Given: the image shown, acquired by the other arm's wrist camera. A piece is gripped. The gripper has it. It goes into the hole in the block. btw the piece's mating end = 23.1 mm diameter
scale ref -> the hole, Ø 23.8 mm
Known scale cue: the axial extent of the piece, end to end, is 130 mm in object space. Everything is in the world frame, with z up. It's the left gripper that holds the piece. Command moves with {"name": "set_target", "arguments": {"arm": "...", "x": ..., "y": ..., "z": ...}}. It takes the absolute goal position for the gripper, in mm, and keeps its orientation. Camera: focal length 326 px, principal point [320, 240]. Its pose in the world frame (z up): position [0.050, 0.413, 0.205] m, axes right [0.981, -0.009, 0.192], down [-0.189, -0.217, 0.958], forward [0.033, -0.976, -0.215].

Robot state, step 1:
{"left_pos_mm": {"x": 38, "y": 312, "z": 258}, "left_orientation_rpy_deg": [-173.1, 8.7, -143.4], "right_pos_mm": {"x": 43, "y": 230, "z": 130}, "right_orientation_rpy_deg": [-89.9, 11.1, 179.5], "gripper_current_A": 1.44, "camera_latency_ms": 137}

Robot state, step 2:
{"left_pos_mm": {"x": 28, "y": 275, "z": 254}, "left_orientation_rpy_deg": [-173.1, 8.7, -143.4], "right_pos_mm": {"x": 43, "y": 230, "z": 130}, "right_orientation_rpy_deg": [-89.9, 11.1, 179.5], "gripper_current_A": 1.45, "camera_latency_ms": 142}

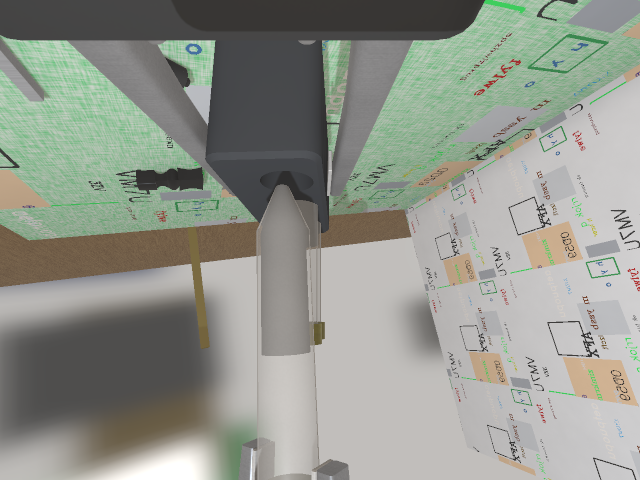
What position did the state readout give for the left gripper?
{"x": 28, "y": 275, "z": 254}
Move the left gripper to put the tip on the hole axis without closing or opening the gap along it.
{"name": "set_target", "arguments": {"arm": "left", "x": 30, "y": 278, "z": 254}}
